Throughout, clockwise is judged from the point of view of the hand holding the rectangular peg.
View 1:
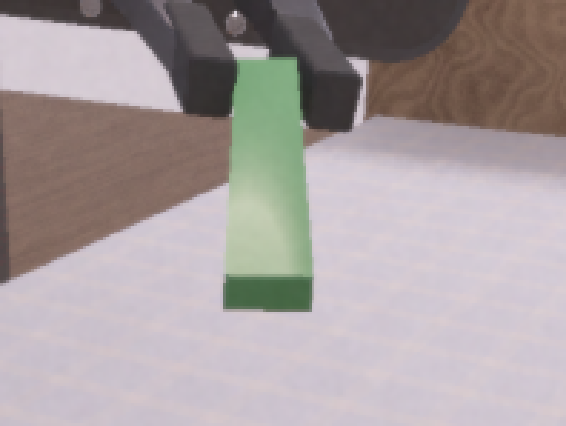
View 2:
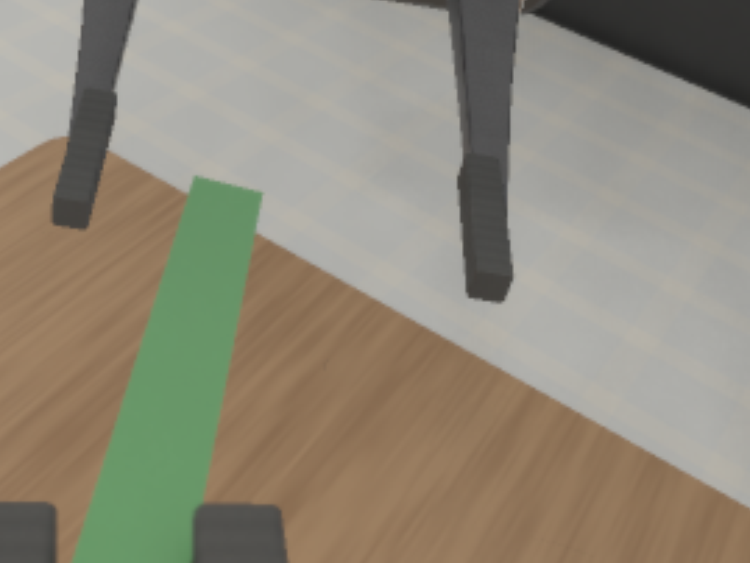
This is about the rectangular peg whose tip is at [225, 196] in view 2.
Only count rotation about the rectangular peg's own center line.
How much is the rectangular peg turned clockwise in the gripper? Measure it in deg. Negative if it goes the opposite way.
9
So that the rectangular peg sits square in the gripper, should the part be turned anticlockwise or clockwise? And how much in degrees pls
9° anticlockwise
